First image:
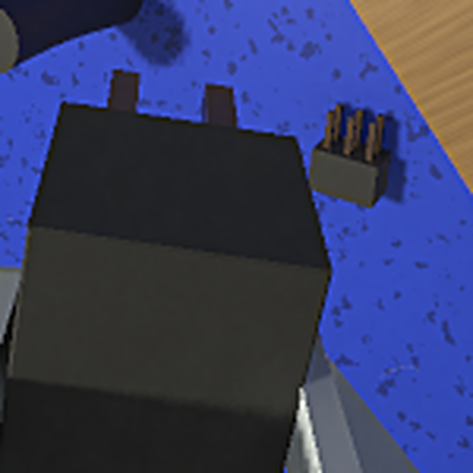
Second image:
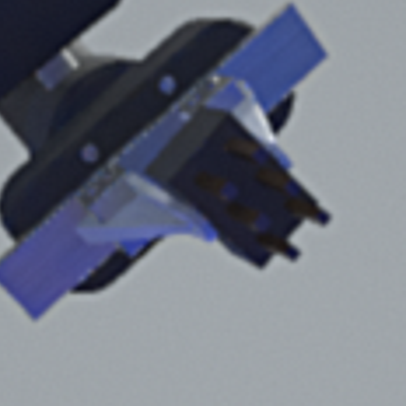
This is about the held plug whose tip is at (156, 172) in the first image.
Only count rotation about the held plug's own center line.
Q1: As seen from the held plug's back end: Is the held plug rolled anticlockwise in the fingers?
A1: no

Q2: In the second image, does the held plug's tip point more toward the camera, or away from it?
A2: toward

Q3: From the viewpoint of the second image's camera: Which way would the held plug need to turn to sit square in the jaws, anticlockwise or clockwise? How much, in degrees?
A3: clockwise, 7°

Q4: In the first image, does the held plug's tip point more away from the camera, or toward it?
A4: away

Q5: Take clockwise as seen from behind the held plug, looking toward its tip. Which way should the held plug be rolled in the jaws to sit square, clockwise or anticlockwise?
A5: anticlockwise

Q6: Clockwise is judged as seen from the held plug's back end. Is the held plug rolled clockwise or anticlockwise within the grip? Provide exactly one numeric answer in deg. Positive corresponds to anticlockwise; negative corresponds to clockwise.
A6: -7
